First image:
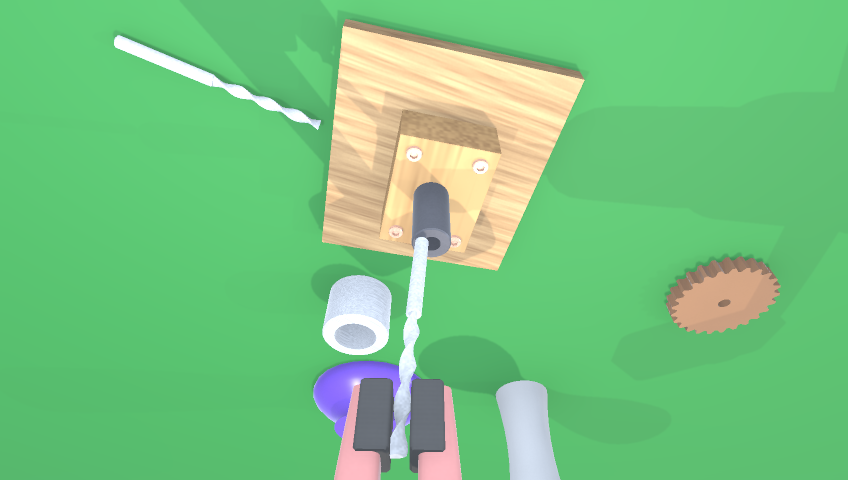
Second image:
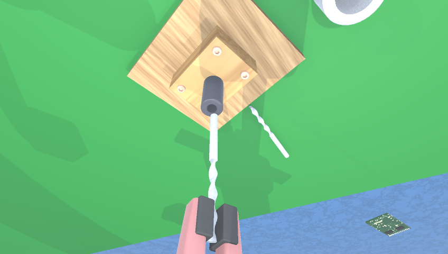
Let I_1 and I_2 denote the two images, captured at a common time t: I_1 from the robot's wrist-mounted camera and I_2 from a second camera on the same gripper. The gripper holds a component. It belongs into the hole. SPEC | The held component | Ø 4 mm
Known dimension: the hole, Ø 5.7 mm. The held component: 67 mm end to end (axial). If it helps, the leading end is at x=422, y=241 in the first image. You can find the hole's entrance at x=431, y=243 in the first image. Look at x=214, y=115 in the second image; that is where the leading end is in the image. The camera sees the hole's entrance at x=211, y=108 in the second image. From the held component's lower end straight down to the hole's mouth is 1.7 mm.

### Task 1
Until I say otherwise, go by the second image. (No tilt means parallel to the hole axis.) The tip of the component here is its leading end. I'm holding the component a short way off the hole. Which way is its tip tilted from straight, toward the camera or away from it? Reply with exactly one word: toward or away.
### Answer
toward
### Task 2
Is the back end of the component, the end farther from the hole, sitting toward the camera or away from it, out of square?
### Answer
Away from it
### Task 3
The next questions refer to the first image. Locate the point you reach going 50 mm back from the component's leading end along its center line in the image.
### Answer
x=405, y=381
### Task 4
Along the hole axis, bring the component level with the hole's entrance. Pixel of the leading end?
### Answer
x=422, y=237
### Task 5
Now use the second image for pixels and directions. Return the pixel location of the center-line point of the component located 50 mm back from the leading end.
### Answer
x=212, y=199
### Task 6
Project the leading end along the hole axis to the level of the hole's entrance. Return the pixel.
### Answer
x=214, y=113
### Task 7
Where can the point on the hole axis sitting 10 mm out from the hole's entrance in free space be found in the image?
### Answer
x=211, y=120
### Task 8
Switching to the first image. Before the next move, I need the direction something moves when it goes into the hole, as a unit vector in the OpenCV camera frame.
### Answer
[0.01, -0.68, 0.74]
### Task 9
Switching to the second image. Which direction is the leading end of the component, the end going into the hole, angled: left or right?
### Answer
left
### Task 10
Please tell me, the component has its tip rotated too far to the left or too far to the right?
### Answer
Too far to the left.
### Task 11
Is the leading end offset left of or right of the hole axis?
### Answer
Right
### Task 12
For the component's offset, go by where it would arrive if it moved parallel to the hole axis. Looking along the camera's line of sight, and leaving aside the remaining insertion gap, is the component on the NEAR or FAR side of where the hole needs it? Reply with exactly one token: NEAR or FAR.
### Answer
FAR
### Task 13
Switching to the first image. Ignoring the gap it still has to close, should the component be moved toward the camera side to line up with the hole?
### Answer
No
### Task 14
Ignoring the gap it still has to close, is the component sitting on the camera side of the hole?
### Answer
Yes
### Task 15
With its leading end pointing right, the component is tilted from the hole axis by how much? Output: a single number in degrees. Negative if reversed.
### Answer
3
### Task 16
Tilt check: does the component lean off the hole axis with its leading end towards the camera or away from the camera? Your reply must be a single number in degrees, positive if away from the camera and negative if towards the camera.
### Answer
3
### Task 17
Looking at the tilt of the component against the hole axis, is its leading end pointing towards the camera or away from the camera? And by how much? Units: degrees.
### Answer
Away, 3°
